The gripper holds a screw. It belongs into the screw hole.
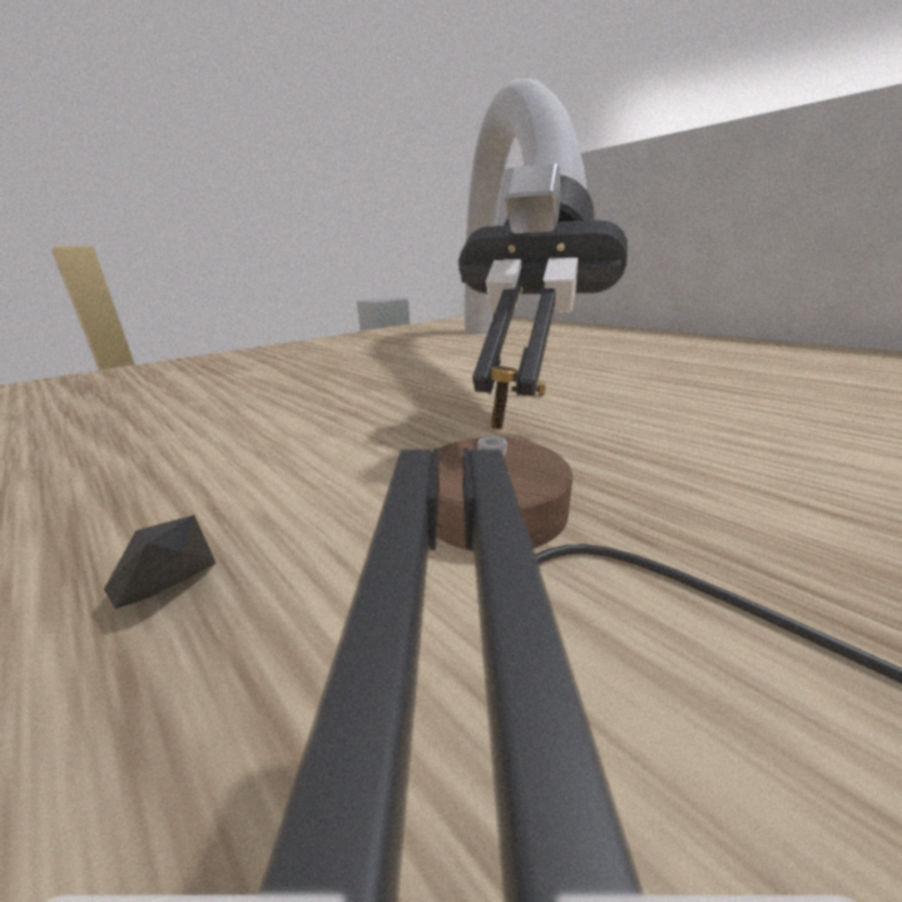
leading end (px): [496, 427]
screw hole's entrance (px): [492, 441]
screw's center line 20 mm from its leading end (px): [501, 395]
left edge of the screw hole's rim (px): [485, 441]
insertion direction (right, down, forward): [0.03, 0.91, 0.42]
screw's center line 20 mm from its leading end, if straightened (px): [497, 395]
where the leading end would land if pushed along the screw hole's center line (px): [496, 442]

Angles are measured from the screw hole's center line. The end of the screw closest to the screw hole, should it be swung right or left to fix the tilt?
It should be swung right.

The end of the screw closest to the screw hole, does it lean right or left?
It leans left.

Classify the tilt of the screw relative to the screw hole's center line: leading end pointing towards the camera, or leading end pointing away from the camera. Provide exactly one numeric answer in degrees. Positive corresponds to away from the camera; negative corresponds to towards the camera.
-2.4

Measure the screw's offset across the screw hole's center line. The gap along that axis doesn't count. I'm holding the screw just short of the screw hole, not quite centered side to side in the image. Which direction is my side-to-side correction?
Leftward.

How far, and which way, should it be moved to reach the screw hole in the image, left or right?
2.2 mm left
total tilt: 7.2°
